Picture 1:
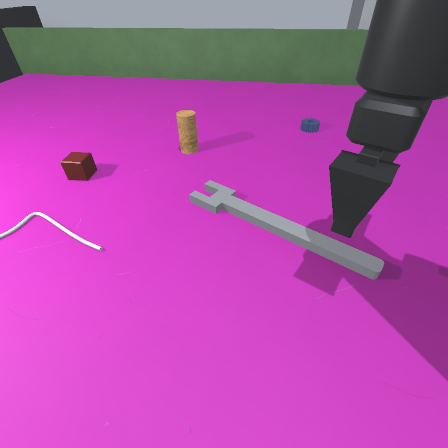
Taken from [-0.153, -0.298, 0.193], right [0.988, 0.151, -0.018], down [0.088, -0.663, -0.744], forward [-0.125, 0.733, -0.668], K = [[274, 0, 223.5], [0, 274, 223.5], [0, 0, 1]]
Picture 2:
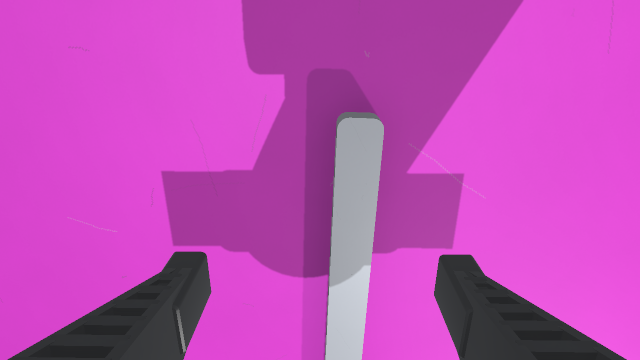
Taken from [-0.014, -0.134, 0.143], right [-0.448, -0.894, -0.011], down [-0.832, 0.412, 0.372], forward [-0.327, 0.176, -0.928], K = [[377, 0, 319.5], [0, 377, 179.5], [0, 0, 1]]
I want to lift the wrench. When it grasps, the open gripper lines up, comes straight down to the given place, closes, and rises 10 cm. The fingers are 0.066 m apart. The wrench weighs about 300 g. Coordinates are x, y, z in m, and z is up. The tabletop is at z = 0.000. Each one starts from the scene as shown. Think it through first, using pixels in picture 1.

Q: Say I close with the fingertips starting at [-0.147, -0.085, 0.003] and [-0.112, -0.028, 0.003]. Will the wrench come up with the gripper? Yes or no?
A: Open fingertips: [264, 224] and [296, 194]
Their height above the table: 0.003 m
Way in: a finger hits the wrench at [259, 217].
Answer: No

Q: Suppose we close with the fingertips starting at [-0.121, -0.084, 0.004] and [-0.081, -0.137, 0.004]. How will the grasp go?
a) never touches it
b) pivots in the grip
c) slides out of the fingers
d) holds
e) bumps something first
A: Open fingertips: [289, 225] and [338, 270]
Their height above the table: 0.004 m
Way in: a finger hits the wrench at [279, 218].
Answer: e

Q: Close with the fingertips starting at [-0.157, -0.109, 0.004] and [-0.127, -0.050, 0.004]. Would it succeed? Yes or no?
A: Open fingertips: [252, 239] and [283, 204]
Their height above the table: 0.004 m
Way in: clear.
The fingers overlap it by 0.006 m from their tips.
Width at the pads: 0.016 m
Once gripped, the pads press on it head-on.
Weight: about 300 g
Center of mass: [267, 220], 0.002 m horizontally from the middle of where it's gripped
The pads can hold that.
Answer: Yes
